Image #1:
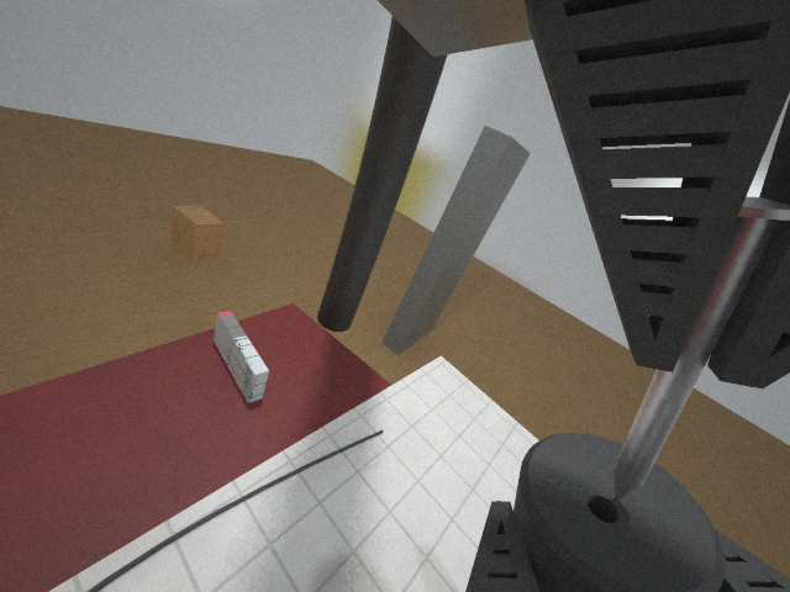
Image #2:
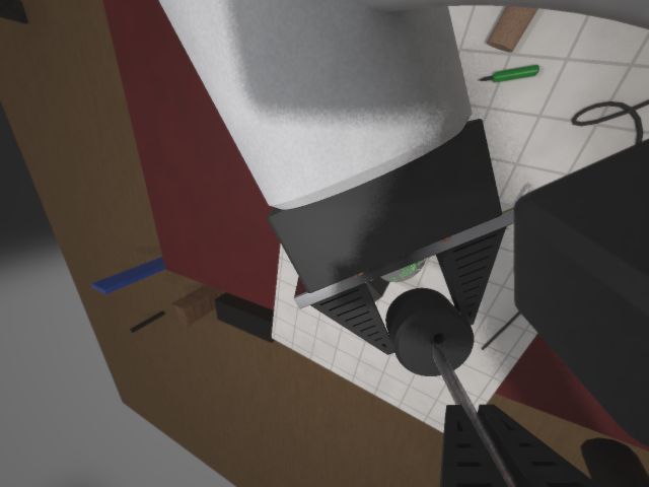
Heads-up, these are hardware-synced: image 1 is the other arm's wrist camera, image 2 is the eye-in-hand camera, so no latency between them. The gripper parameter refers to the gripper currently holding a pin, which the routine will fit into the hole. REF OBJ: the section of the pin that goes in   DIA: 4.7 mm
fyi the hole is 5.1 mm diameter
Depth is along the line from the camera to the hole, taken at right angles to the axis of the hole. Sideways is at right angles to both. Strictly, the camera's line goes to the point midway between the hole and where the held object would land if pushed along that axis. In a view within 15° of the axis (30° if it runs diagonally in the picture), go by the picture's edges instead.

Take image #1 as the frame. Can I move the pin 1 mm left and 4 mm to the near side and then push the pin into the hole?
Not yet. Tilt the pin's tail end 2° left, pivoting on its tip. Then make that move, and guide it straight in.
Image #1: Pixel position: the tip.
(616, 499)
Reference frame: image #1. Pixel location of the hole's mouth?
(603, 508)
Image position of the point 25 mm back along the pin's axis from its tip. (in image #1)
(663, 401)
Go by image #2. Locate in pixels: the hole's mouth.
(439, 338)
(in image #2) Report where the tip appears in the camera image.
(433, 344)
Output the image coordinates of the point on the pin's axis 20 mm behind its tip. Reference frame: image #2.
(452, 381)
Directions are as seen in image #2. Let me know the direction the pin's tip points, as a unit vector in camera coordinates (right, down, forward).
[0.06, -0.25, 0.97]
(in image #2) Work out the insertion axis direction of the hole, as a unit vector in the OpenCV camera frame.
[0.02, -0.26, 0.97]
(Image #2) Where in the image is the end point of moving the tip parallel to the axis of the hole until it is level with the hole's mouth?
(433, 344)
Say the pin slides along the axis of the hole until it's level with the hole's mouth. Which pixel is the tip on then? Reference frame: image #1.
(616, 499)
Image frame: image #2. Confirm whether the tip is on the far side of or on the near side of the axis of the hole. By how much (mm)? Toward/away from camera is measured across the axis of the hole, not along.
1 mm to the far side
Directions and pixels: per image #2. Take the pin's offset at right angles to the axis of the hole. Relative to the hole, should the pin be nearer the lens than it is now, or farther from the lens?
Nearer
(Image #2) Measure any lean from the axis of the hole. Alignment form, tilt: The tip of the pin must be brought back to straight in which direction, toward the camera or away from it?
The tip must be brought back 2° toward the camera.
